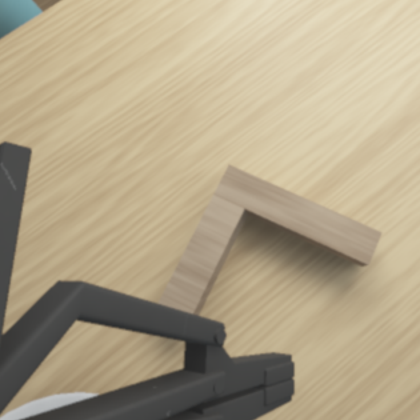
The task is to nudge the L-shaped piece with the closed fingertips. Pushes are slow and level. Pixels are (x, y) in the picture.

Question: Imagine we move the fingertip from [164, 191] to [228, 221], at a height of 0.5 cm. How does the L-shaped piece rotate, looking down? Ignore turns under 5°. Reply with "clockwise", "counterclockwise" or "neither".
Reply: neither
